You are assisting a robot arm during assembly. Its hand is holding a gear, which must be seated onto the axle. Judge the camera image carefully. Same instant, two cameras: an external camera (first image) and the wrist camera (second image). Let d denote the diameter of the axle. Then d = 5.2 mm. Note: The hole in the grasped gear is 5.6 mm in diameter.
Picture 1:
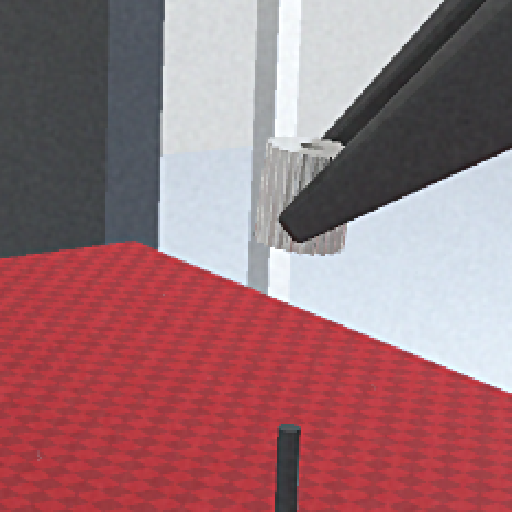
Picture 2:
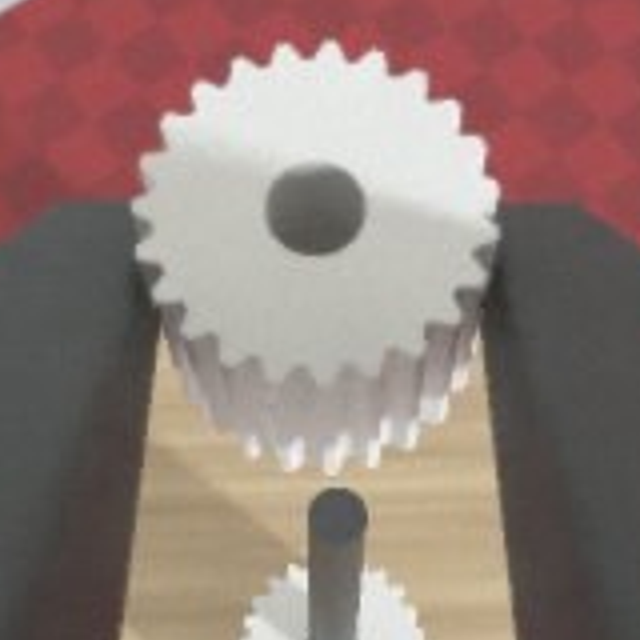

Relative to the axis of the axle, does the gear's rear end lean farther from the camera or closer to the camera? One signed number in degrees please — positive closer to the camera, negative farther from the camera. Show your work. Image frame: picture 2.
Lower end at (322, 324)
20 mm back along its center line: (315, 217)
If it were straight, that would be at (324, 185)
The difference has a component of 31.7 px closer to the camera
At about 16.26 px/mm, that's 31.7 / 16.26 = 1.9 mm
Its rear end leans asin(1.9 / 20) = 5° that way, so its lower end points farther from the camera
Final answer: 5
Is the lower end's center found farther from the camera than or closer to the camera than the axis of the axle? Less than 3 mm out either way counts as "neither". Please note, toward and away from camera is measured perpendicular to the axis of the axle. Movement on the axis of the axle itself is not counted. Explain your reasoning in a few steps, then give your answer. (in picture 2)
Picture 2: lower end at (322, 324), axle at (337, 516)
Picture 1: lower end at (299, 242), axle at (289, 427)
Let g be the gap along the axis, d the offset away from picture 2's camera, and s the offset to the right in picture 2
s ≈ -1.5 mm
In picture 2 it looks 12.2 mm out along the axis: 0.29 g + 0.96 d + 0.02 s = 12.2
In picture 1 it looks 40.1 mm out along the axis: 0.94 g - 0.01 d + 0.34 s = 40.1
Solving: g = 43.2 mm, d = -0.3 mm
Final answer: neither
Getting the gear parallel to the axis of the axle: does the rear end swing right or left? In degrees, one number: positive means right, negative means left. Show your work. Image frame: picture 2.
Lower end at (322, 324)
20 mm back along its center line: (315, 217)
If it were straight, that would be at (324, 185)
The difference has a component of 7.7 px left
At about 18.15 px/mm, that's 7.7 / 18.15 = 0.4 mm
Its rear end leans asin(0.4 / 20) = 1° that way, so its lower end points right
Final answer: 1
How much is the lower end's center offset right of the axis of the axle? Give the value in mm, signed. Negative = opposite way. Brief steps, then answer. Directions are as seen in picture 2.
Lower end at (322, 324), axle at (337, 516)
Gap along the axis ≈ 43.2 mm
Pushed straight on, it lands at (319, 519)
Its miss has a component of 17.7 px left
Scale that way ≈ 11.69 px/mm
Offset = 17.7 / 11.69 = 1.5 mm
Final answer: -1.5
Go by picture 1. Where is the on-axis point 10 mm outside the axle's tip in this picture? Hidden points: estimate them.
(291, 385)
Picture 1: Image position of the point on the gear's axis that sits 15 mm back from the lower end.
(308, 175)
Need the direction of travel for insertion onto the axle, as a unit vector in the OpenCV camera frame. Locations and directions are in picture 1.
[-0.02, 0.97, 0.22]
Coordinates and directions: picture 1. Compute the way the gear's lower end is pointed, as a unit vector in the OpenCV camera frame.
[-0.12, 0.96, 0.25]
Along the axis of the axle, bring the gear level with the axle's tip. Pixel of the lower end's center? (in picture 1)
(290, 429)
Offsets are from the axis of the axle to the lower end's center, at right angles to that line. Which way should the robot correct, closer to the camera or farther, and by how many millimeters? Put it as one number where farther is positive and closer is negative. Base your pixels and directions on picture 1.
+1.5 mm
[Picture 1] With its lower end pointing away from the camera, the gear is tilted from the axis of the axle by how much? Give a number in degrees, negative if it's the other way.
1
